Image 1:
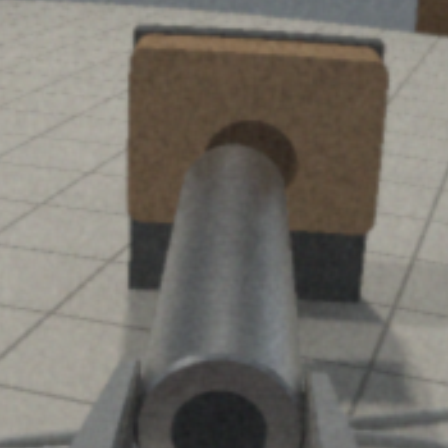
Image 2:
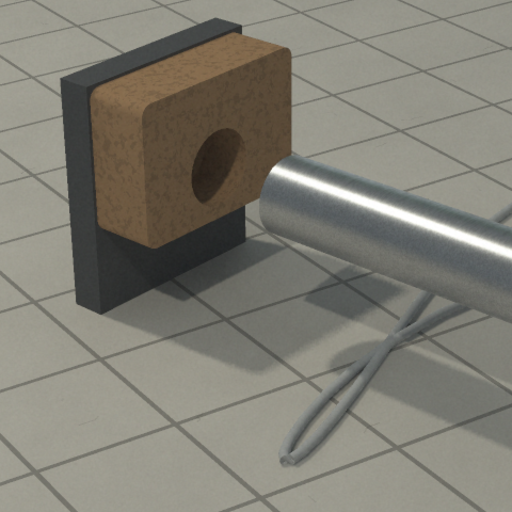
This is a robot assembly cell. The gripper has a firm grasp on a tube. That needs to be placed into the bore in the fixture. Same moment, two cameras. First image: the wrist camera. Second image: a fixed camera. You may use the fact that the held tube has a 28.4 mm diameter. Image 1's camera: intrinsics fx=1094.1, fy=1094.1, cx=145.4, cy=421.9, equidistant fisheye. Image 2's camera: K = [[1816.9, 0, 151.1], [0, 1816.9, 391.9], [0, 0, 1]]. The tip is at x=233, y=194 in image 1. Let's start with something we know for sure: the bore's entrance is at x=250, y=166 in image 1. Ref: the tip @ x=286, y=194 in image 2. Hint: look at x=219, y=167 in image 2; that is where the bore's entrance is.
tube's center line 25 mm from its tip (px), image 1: x=231, y=223
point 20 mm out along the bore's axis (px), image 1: x=250, y=184
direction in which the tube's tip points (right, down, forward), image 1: [0.09, -0.48, 0.87]
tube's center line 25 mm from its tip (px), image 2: x=341, y=214
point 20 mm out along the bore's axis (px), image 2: x=260, y=182
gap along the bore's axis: 36.3 mm
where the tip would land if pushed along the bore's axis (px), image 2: x=210, y=167
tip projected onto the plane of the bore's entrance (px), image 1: x=235, y=160
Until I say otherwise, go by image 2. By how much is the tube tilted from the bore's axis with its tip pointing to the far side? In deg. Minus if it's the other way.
0
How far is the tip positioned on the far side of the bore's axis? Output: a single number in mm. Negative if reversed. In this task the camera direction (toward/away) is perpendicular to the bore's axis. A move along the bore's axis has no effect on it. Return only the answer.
-4.8
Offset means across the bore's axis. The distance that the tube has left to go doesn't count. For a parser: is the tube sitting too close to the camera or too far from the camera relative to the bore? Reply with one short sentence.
It is too close to the camera.
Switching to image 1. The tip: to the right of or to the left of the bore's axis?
left
